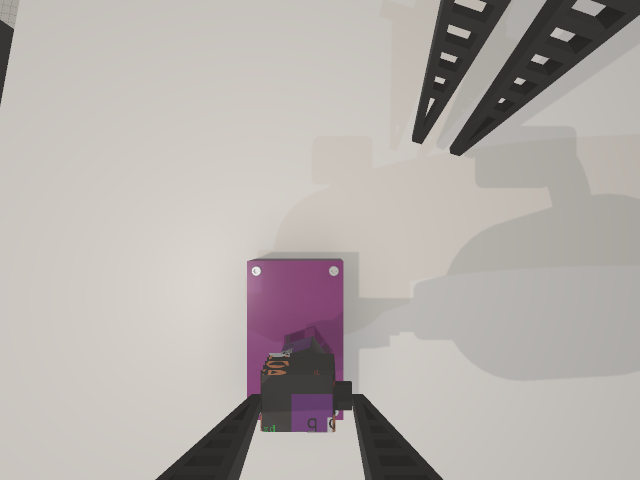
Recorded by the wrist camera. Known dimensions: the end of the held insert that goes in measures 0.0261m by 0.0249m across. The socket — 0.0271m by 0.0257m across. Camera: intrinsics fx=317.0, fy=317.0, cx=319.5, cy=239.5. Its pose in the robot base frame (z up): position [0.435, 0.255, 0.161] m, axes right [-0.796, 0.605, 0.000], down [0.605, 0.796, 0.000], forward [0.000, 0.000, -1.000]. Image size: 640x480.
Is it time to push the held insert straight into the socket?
Yes. It's lined up and straight, so guide it straight in.
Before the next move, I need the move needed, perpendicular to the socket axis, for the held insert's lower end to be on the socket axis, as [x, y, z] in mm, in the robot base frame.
[0.0, -0.1, 0.0]
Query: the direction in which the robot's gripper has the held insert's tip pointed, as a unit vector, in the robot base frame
[-0.01, 0.01, -1.00]
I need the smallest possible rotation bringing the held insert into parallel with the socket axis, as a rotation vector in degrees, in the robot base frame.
[-1, -1, 0]
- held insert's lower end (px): (305,359)
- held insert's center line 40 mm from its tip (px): (298,396)
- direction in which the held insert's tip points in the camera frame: [0.02, 0.00, 1.00]
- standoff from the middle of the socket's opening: 12.2 mm
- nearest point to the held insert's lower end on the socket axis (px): (305,359)
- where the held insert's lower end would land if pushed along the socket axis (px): (306,351)
